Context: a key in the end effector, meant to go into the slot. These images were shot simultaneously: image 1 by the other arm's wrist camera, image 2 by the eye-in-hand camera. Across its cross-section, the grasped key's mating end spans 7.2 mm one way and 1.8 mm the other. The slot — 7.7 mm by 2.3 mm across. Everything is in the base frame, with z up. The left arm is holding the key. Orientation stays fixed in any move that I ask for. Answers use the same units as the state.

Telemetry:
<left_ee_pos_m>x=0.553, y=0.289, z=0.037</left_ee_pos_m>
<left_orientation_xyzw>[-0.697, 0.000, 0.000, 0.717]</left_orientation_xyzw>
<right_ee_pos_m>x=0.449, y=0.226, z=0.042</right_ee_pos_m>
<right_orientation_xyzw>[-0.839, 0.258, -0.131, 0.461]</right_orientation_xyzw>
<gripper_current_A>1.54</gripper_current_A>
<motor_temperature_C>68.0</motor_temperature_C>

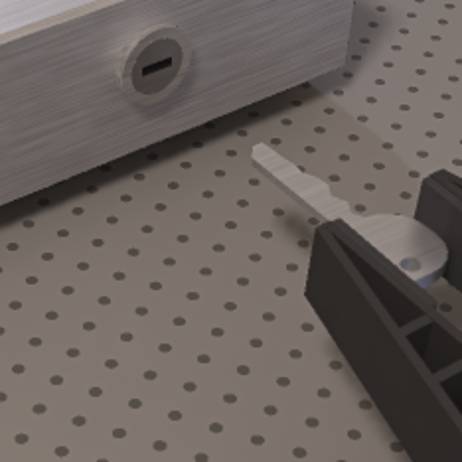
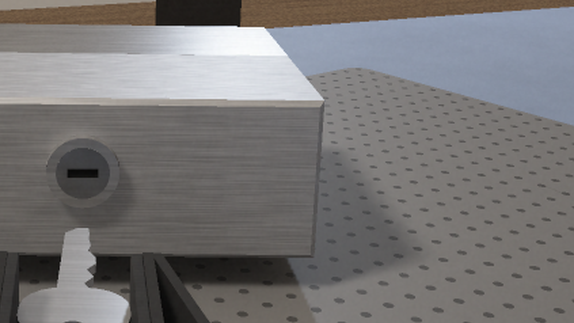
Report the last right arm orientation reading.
[-0.839, 0.258, -0.131, 0.461]
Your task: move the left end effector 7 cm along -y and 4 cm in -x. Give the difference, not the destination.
x=-0.040, y=-0.070, z=0.000
